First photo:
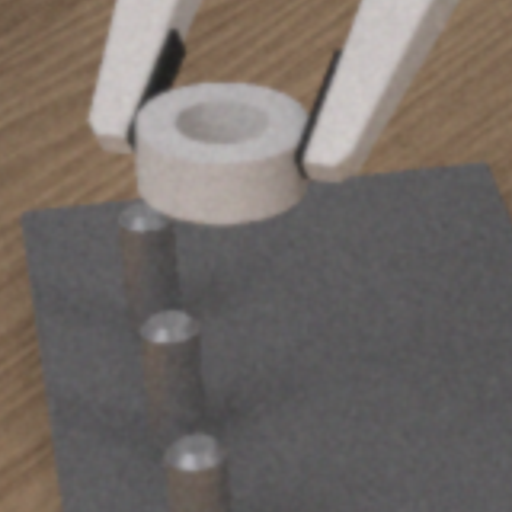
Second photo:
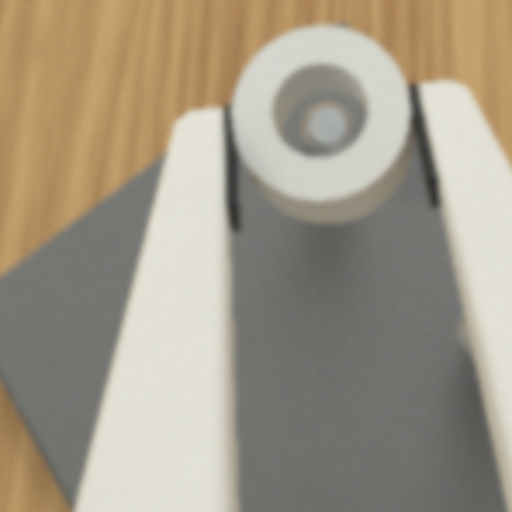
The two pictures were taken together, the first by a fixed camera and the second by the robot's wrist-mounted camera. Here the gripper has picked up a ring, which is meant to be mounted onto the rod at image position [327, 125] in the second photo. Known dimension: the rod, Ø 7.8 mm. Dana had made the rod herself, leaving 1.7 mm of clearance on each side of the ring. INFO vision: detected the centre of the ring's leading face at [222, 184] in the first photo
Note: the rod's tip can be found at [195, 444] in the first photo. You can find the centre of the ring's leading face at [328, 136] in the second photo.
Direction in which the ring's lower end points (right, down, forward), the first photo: [0.00, 0.77, 0.64]
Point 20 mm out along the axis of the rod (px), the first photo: [183, 296]

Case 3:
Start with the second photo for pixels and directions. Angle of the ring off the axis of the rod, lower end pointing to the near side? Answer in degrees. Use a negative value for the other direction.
1.6
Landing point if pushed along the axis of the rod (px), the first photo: [237, 398]

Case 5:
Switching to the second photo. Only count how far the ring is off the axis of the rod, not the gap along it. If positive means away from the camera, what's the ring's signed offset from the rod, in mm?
-12 mm
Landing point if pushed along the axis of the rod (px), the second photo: [337, 212]
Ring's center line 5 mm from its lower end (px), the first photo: [222, 146]
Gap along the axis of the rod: 29 mm
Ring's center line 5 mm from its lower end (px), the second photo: [323, 120]

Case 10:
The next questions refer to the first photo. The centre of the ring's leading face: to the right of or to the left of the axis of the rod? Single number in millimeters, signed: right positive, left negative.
6

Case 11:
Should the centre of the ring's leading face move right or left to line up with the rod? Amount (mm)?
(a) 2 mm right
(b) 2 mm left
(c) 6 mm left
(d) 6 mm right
c
